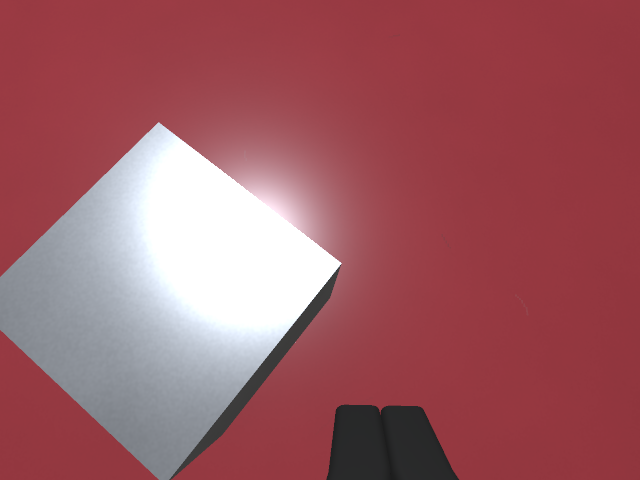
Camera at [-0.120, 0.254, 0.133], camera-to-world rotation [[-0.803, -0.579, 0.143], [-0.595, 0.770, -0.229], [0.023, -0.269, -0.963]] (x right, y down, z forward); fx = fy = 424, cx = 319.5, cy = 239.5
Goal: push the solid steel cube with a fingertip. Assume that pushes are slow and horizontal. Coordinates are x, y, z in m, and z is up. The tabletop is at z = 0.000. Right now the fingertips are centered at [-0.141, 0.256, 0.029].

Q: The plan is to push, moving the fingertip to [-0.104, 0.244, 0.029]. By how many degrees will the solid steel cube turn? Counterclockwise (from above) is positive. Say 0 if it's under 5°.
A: 21

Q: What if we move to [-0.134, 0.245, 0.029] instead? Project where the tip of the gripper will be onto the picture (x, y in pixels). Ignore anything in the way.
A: [379, 361]

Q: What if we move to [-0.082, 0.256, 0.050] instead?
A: [153, 245]

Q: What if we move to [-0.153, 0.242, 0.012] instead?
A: [433, 395]

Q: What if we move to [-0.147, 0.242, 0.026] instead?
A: [430, 385]

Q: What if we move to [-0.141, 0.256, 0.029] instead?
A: [378, 421]

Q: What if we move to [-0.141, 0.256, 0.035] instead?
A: [383, 425]

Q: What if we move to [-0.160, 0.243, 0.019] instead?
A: [463, 417]
